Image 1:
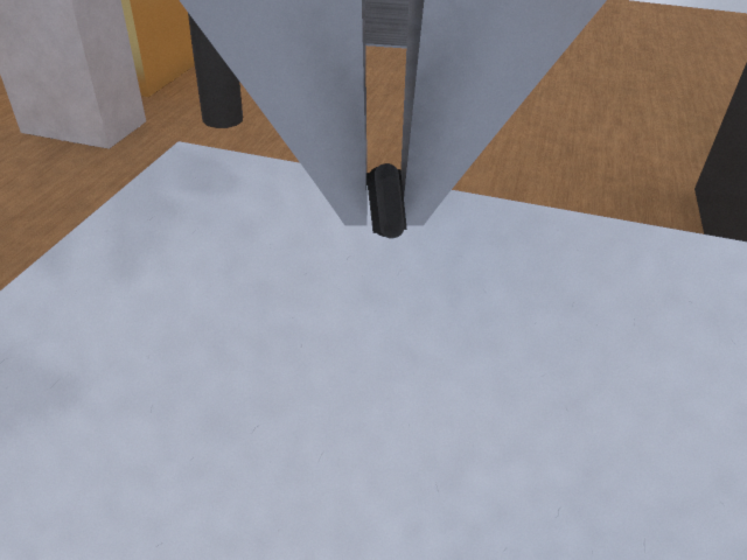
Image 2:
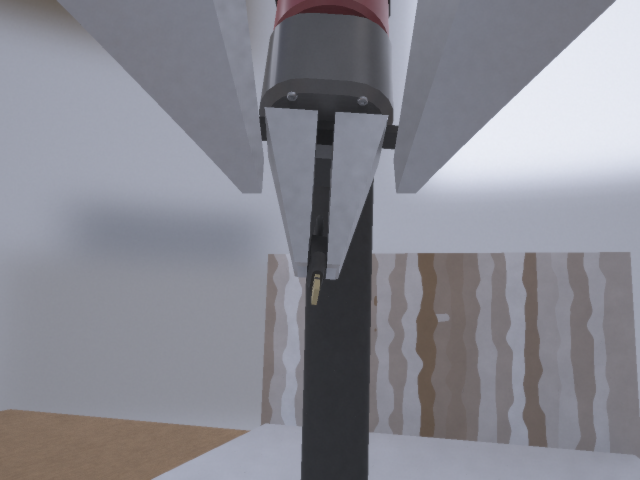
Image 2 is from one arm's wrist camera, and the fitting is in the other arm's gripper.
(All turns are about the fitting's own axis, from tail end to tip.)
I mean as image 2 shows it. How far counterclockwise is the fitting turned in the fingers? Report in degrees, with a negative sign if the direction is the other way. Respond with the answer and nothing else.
-6.6
